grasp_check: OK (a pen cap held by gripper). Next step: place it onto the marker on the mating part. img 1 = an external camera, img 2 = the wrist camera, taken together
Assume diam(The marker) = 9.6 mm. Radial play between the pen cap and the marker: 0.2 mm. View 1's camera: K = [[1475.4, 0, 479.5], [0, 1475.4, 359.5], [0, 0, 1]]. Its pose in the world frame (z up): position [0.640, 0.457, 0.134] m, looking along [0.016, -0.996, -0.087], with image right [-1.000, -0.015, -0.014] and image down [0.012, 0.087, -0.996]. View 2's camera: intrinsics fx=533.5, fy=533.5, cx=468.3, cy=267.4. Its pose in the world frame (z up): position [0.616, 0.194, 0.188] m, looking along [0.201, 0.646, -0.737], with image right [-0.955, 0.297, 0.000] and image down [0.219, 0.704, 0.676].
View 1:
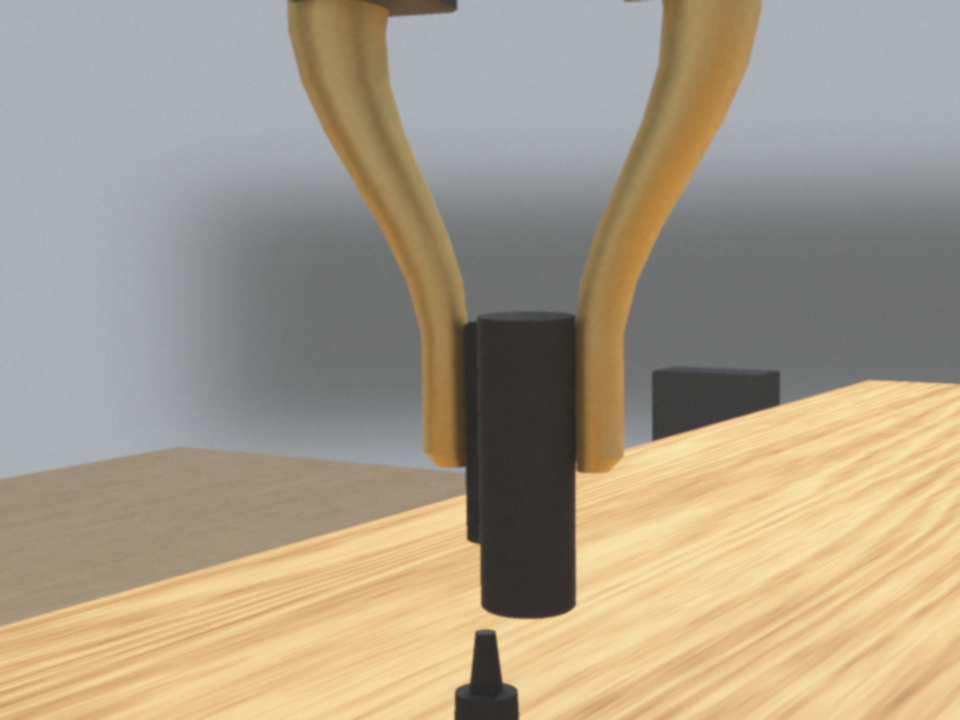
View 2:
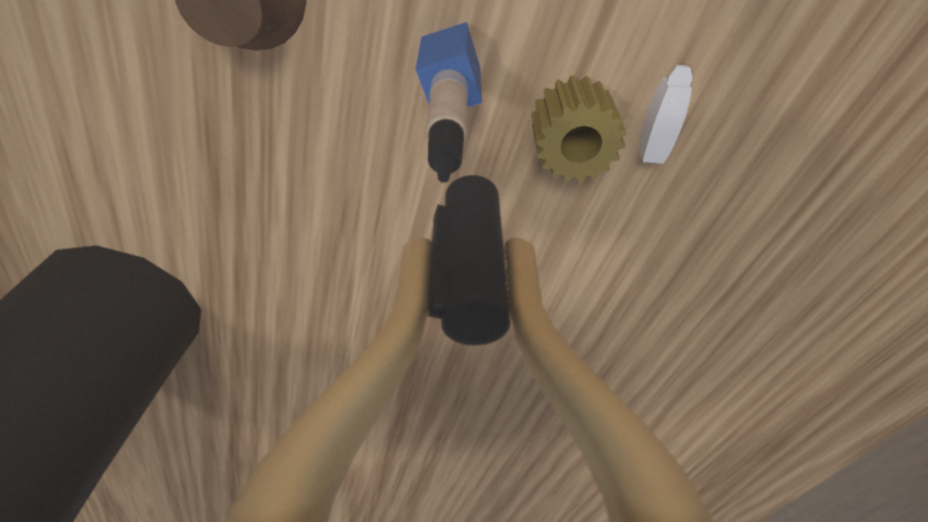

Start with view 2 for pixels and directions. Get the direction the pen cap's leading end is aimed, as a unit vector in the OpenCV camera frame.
[-0.01, -0.70, 0.71]
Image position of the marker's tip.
[443, 177]
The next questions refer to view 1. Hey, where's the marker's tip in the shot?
[485, 631]
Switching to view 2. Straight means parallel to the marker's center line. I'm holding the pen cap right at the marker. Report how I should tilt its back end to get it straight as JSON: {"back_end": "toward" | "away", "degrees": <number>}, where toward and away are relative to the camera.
{"back_end": "toward", "degrees": 2}
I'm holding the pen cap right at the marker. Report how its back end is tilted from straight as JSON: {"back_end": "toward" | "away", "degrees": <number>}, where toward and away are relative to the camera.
{"back_end": "away", "degrees": 2}
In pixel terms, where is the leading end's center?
[472, 196]
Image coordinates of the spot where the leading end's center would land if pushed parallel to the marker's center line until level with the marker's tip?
[471, 185]
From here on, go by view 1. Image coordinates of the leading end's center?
[528, 605]
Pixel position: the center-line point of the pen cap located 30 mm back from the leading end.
[526, 382]
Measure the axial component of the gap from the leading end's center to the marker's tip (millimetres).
4.6 mm
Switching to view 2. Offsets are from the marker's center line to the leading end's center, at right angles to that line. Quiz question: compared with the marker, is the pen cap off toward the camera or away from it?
Away from it
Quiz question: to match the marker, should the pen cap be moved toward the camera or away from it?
Toward it
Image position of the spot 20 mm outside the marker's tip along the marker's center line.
[440, 230]
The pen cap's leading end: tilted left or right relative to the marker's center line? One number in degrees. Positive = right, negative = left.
-1
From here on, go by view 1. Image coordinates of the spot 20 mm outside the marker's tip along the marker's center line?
[483, 486]
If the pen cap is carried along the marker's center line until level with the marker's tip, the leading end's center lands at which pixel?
[528, 639]
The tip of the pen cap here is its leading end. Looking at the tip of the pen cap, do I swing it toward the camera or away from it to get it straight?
Toward
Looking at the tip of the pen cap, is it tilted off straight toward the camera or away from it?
Away
